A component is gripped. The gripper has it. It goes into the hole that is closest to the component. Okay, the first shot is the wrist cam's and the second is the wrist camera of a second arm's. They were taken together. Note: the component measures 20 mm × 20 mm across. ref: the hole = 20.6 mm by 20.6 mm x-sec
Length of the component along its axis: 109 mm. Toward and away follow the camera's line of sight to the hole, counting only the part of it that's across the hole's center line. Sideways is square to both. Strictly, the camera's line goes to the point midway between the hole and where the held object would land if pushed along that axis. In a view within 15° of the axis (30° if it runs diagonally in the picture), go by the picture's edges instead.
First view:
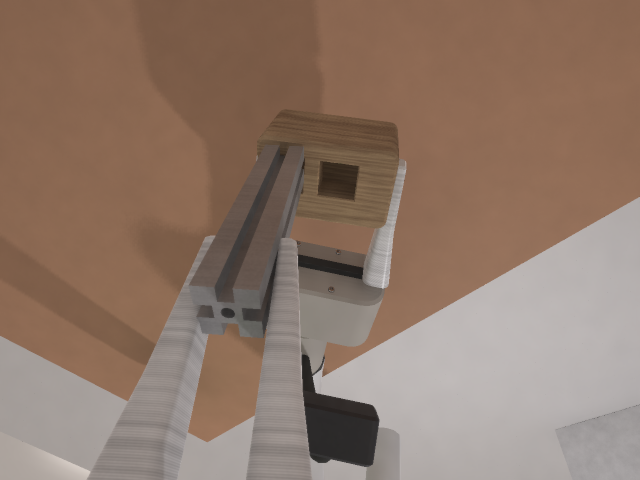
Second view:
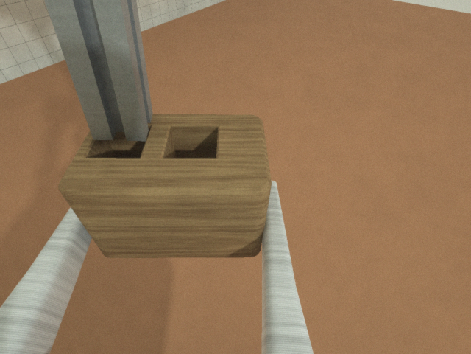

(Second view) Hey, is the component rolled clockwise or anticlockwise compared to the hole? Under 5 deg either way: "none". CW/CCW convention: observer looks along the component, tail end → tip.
none
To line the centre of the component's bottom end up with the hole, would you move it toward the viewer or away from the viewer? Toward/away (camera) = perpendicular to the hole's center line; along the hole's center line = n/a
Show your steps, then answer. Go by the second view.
The second view: tip at (125, 125), hole at (119, 139)
The first view: tip at (285, 163), hole at (284, 174)
Let g be the gap along the axis, d the offset away from the second view's camera, and s the offset to the right in the second view
s ≈ 3.8 mm
In the second view it looks 4.9 mm out along the axis: 0.81 g + 0.58 d - 0.01 s = 4.9
In the first view it looks -5.1 mm out along the axis: 0.49 g - 0.57 d - 0.66 s = -5.1
Solving: g = 1.8 mm, d = 6.1 mm
So: toward
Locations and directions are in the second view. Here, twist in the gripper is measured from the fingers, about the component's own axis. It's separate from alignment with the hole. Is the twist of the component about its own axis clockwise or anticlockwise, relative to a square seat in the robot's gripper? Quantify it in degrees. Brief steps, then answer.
Across its tip, its midline runs from (100, 124) to (149, 126)
Square in the fingers, that would run from (100, 124) to (149, 126)
So it's rolled about 0°
So: 0 deg
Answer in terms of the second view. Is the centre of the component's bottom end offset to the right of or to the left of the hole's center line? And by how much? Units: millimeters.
3.8 mm right
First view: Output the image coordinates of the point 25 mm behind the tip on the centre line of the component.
(277, 184)
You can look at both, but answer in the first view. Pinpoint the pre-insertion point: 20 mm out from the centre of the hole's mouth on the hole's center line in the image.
(275, 191)
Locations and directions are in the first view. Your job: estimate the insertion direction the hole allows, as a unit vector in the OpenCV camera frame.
[0.15, -0.58, 0.80]
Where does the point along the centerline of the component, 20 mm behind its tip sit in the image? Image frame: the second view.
(114, 80)
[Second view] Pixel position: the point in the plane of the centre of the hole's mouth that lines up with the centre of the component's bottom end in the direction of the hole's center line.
(126, 129)
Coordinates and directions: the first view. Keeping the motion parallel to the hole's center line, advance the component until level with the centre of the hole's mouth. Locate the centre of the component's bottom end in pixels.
(285, 162)
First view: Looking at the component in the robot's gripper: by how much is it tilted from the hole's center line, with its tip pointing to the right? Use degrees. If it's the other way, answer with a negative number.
-3
